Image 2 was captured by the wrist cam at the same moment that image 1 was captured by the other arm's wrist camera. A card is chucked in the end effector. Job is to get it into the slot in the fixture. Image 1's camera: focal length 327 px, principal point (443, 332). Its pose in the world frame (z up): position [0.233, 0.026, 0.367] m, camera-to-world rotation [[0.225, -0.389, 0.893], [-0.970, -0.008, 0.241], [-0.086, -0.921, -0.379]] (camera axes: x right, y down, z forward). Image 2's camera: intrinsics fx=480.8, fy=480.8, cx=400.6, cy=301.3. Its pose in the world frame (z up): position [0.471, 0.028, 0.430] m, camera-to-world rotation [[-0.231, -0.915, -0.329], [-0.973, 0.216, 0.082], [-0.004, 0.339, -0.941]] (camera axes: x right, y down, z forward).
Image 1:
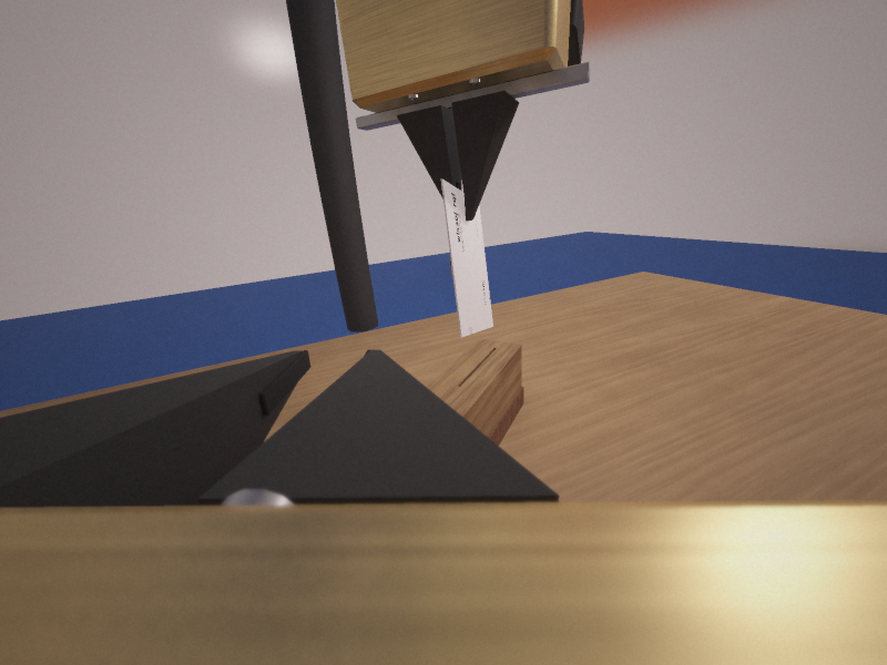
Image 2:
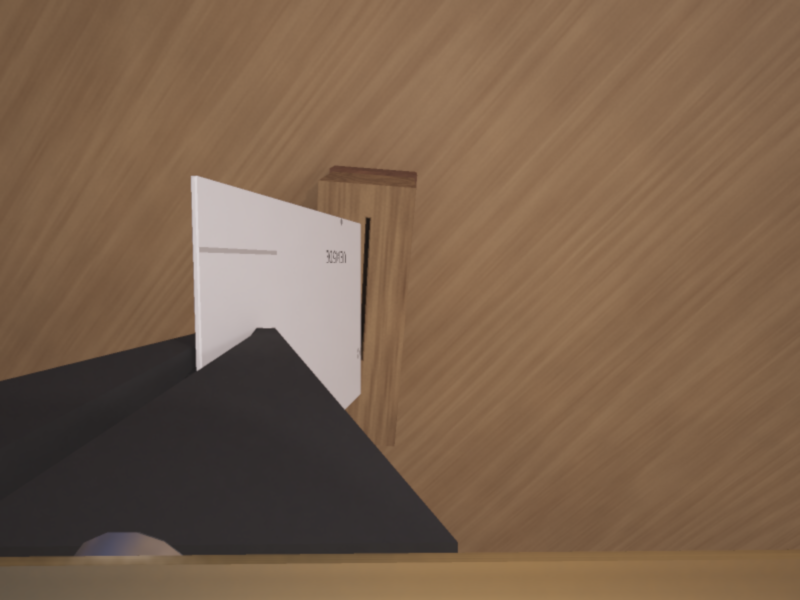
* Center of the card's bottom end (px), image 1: (478, 331)
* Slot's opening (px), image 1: (478, 364)
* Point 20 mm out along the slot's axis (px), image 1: (477, 336)
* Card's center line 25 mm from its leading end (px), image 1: (474, 291)
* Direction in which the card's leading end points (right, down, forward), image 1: [0.13, 0.99, 0.07]
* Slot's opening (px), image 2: (363, 293)
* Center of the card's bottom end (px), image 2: (359, 309)
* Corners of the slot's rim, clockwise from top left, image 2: (365, 219), (370, 220), (362, 359), (358, 359)
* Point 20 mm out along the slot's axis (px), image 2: (359, 313)
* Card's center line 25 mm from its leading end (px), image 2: (334, 319)
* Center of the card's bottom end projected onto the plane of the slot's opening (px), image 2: (364, 287)
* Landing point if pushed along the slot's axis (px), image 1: (480, 363)
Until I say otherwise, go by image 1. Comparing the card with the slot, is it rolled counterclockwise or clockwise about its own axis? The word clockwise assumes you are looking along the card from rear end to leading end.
Counterclockwise
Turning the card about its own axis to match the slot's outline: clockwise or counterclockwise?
Clockwise
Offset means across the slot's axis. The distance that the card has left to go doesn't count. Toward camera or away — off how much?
2 mm away from the camera.
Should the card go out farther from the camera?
No
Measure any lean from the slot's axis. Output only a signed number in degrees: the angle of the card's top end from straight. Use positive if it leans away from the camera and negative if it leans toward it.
18
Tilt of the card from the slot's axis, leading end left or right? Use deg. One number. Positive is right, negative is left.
4
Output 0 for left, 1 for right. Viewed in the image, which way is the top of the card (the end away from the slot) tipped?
0
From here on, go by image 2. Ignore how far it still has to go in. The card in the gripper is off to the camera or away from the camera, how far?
To the camera, 2 mm.
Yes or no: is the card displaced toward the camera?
Yes
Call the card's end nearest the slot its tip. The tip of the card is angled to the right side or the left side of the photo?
It is angled to the right side.
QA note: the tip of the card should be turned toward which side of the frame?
Left
